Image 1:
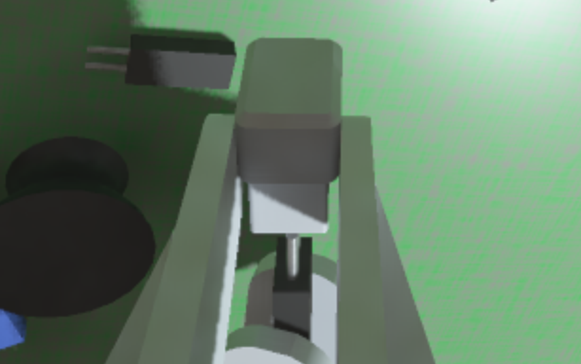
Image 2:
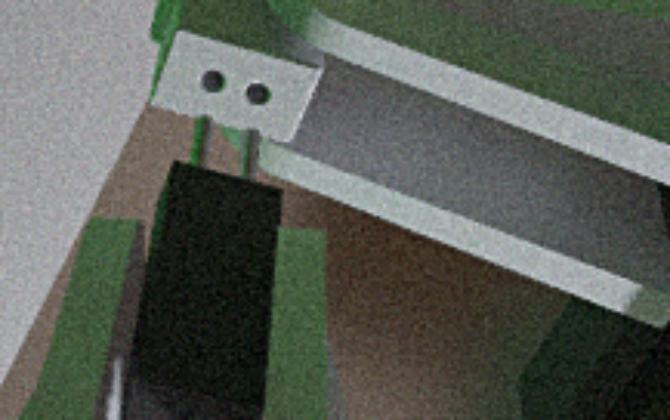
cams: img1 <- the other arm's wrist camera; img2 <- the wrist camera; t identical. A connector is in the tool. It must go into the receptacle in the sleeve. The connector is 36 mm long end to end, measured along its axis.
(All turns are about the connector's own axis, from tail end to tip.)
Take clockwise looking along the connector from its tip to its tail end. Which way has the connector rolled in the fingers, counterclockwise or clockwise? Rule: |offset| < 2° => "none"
counterclockwise
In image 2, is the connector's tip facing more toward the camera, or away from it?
away
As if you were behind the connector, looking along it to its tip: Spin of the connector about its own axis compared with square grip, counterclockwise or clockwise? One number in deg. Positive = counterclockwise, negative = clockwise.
-15
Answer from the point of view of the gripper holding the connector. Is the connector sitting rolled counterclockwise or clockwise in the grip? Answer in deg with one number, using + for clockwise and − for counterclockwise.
15
